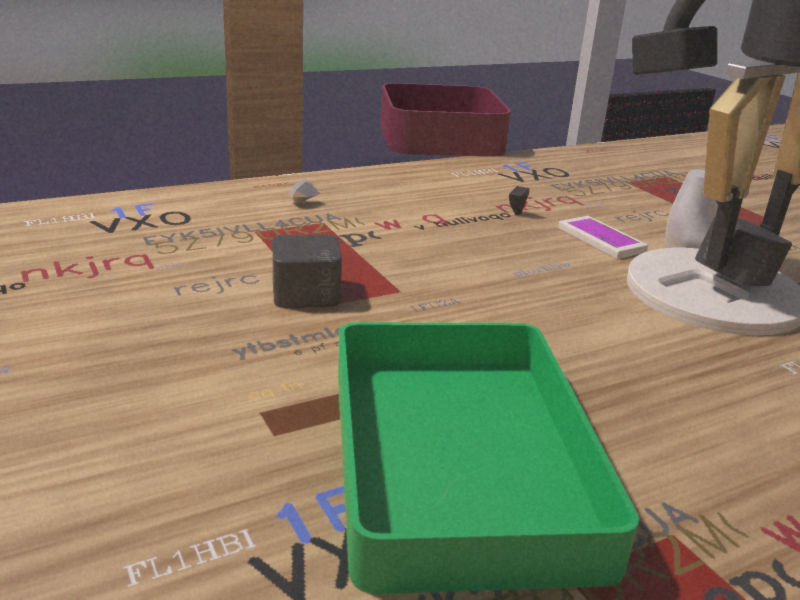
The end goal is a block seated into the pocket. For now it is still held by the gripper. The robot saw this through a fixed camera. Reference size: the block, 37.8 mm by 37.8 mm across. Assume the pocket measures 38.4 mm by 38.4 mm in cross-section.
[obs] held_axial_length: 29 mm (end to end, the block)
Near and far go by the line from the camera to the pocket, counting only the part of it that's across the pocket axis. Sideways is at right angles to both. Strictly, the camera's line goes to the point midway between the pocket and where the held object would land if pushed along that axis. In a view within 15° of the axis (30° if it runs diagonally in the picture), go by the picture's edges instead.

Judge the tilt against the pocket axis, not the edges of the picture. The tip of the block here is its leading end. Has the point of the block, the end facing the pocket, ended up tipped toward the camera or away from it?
Toward the camera
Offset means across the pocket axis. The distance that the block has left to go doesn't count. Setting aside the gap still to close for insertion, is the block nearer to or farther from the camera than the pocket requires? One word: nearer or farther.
farther
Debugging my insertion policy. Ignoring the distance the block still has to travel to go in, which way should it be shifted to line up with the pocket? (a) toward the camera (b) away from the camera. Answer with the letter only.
a
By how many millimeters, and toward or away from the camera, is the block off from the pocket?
15.0 mm away from the camera.
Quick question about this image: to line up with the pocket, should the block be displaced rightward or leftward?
It should be displaced leftward.
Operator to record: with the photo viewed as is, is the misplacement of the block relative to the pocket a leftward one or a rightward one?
Rightward
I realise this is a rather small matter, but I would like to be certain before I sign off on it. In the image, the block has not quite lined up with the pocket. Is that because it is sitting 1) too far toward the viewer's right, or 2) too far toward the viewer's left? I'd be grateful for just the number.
1
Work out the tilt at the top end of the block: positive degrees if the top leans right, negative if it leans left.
+10°
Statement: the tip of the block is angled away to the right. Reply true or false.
false
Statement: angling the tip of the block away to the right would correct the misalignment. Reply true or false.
true
